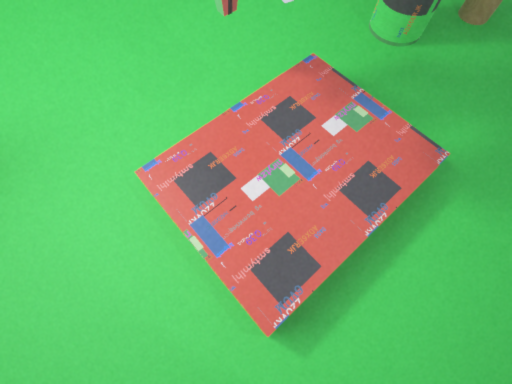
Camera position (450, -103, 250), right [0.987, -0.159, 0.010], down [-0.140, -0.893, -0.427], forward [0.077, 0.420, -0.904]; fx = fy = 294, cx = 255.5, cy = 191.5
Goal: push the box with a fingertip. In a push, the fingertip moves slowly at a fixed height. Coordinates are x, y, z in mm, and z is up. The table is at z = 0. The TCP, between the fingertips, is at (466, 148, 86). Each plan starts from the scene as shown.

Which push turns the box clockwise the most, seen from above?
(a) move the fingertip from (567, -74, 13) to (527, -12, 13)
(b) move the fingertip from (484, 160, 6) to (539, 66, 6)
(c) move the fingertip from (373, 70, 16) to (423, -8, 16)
(b)

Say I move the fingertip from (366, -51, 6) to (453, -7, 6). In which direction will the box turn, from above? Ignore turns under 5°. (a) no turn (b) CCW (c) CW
a

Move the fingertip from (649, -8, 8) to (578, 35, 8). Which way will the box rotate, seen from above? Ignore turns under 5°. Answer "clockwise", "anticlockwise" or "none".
anticlockwise

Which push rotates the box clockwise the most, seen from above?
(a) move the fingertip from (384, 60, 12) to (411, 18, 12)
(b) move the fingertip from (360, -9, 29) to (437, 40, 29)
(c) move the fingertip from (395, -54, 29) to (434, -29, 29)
(b)

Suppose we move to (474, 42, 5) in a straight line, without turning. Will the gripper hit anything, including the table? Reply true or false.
true

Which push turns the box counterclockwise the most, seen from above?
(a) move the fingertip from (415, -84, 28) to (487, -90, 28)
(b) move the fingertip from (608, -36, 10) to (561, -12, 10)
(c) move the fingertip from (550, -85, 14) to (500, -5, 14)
(a)
